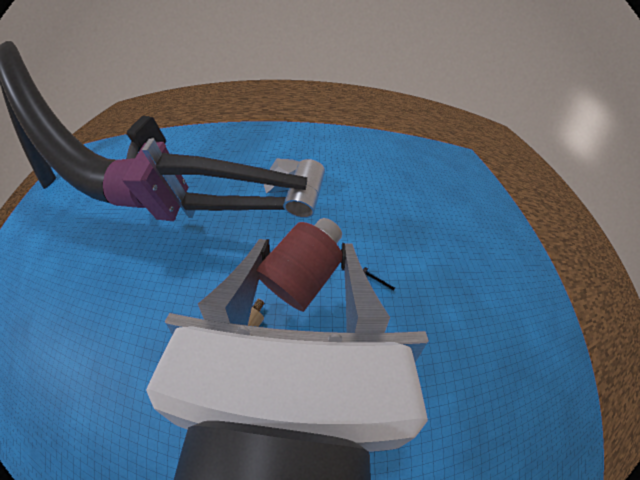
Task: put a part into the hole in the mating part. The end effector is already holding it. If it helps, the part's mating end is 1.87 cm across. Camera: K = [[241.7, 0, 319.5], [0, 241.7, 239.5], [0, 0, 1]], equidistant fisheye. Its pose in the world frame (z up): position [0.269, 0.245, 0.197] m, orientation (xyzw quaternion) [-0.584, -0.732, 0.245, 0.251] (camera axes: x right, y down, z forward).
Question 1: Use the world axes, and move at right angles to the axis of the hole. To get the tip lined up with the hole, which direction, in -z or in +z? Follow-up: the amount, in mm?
15 mm -z
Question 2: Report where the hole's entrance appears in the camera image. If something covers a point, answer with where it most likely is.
(298, 209)
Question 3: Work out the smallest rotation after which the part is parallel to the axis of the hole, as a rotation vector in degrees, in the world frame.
[6, 3, 23]
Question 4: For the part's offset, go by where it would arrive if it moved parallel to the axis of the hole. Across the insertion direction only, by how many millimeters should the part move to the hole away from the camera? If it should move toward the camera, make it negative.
+19 mm
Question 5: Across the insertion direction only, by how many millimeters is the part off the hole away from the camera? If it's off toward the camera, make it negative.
-19 mm
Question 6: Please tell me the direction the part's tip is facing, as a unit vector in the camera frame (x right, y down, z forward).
[0.58, -0.71, 0.41]
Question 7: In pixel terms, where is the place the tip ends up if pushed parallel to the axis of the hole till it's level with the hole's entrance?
(335, 204)
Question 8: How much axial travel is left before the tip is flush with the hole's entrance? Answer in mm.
19 mm
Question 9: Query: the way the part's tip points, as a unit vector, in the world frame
[-0.89, 0.40, 0.20]
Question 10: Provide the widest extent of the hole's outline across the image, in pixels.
28
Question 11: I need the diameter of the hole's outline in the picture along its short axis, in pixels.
14
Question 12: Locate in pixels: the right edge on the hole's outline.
(312, 212)
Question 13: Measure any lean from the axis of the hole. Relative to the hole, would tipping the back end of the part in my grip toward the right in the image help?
Yes
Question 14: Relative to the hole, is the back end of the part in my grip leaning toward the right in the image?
No
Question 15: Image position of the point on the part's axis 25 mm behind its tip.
(308, 256)
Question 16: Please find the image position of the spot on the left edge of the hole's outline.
(285, 206)
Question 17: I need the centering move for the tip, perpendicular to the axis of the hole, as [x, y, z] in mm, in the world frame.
[-4.3, -27.4, -15.0]
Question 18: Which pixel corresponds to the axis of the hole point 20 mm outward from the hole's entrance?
(291, 232)
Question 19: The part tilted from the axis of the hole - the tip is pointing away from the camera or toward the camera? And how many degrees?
0°
